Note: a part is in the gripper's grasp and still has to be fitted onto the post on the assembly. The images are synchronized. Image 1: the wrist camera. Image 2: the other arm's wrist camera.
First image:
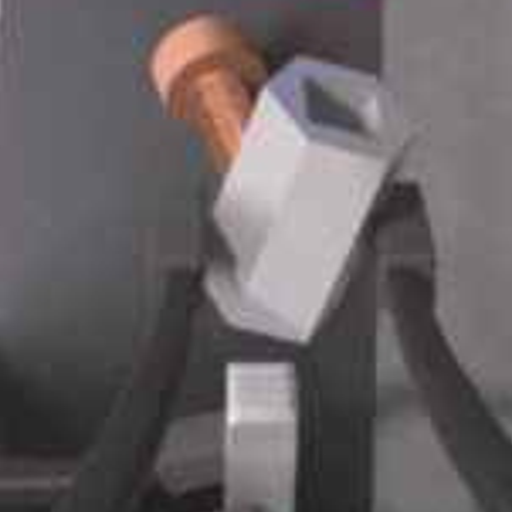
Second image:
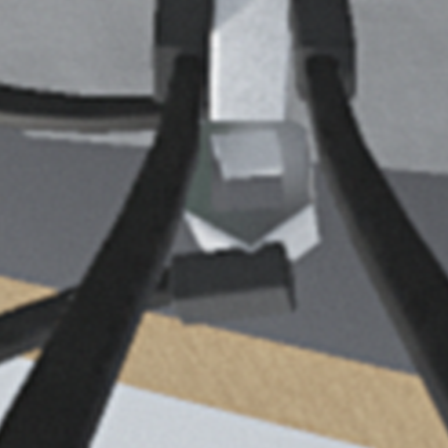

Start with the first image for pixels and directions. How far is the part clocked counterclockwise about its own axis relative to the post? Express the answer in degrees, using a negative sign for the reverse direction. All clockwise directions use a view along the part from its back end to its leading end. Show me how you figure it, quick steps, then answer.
Across its leading end, its midline runs from x=195, y=267 to x=333, y=302
Matched to the post, that would run from x=195, y=269 to x=333, y=300
So it's rolled about 2° clockwise
Answer: -2

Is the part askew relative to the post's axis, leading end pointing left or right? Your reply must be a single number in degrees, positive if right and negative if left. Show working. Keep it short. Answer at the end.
Leading end at x=264, y=285
20 mm back along its center line: x=316, y=165
If it were straight, that would be at x=268, y=170
The difference has a component of 48.4 px right
At about 8.03 px/mm, that's 48.4 / 8.03 = 6.0 mm
Its back end leans asin(6.0 / 20) = 17° that way, so its leading end points left
Answer: -17

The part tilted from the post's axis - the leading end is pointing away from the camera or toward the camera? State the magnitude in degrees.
7° toward

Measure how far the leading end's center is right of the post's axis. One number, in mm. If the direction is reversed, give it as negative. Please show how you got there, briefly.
Leading end at x=264, y=285, post at x=262, y=385
Gap along the axis ≈ 19.0 mm
Pushed straight on, it lands at x=261, y=384
Its miss has a component of 1.2 px left
Scale that way ≈ 7.3 px/mm
Offset = 1.2 / 7.3 = 0.2 mm
Answer: -0.2

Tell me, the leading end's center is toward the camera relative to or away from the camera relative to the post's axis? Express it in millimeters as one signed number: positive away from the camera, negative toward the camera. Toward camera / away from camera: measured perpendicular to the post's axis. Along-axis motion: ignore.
+0.1
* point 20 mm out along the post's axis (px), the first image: x=266, y=280
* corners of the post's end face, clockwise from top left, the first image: x=233, y=361, x=289, y=360, x=293, y=409, x=234, y=410
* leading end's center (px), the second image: x=246, y=170
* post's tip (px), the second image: x=247, y=92
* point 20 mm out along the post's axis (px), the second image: x=245, y=173
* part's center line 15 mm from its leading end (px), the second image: x=252, y=191
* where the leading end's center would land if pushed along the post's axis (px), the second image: x=248, y=93

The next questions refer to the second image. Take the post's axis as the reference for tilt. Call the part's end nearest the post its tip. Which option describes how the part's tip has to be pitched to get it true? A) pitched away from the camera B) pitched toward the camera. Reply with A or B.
A
